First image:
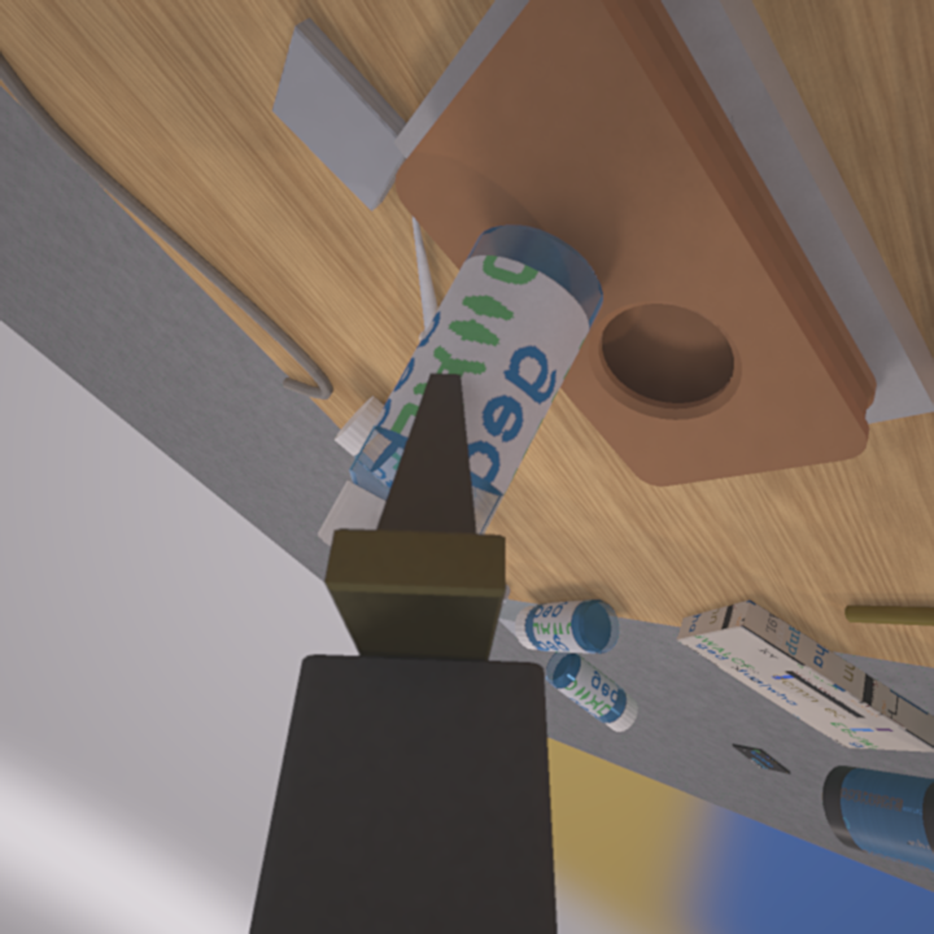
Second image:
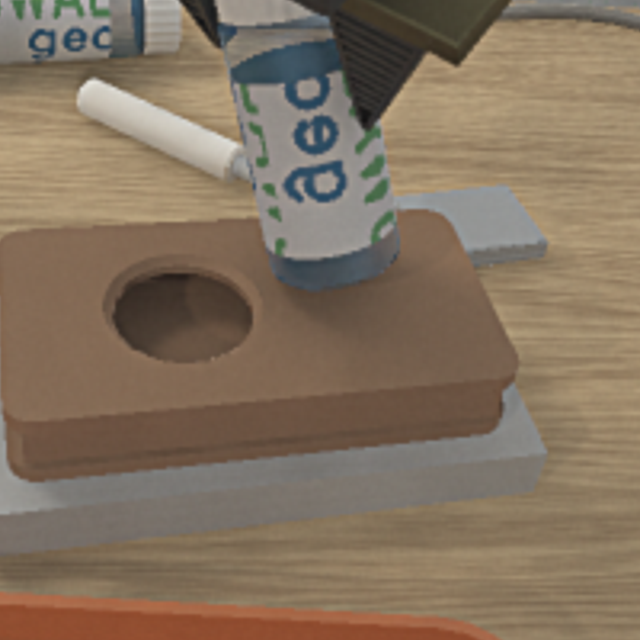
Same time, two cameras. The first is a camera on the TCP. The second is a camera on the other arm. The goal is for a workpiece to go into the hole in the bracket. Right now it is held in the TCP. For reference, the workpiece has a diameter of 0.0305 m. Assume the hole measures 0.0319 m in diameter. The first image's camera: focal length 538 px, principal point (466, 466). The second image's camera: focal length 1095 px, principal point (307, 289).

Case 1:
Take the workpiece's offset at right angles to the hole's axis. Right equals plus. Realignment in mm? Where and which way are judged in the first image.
34 mm
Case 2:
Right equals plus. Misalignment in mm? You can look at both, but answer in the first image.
-34 mm
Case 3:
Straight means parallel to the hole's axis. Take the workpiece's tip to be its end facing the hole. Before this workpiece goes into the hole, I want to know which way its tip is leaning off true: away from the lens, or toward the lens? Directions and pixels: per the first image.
Toward the lens
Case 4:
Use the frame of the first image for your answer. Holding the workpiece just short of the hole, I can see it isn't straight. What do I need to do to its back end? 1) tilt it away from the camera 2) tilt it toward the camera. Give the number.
2
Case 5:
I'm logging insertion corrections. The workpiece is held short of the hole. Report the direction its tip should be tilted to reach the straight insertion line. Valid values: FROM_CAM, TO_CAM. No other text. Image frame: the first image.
FROM_CAM
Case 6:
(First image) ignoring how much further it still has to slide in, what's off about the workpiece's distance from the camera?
it's too close
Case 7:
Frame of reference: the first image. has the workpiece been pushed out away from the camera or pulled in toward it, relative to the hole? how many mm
pulled in toward the camera, 13 mm
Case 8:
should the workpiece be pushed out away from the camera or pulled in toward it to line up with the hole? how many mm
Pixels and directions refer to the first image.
pushed out away from the camera, 13 mm
